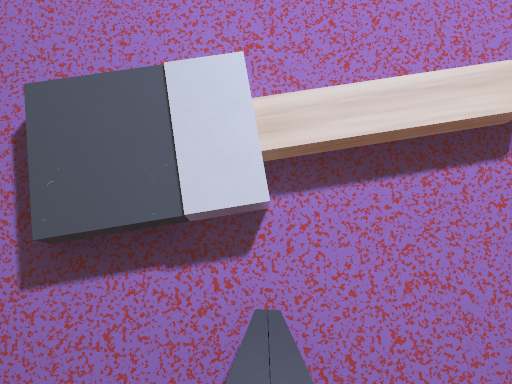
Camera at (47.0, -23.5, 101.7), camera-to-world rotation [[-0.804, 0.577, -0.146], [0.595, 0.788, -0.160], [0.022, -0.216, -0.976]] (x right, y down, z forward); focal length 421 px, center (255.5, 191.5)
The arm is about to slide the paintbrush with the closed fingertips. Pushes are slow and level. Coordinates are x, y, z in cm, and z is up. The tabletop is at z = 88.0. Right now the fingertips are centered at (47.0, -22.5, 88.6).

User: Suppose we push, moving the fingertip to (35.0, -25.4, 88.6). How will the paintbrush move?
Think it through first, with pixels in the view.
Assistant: The push goes from (267, 315) to (489, 33).
In the view, it goes mostly up.
The center of mass is at (238, 133).
The push's line passes right of the center of mass.
Pushing up, right of the center of mass, turns it counterclockwise.
Answer: It slides, and turns counterclockwise by about 15° (seen from above).
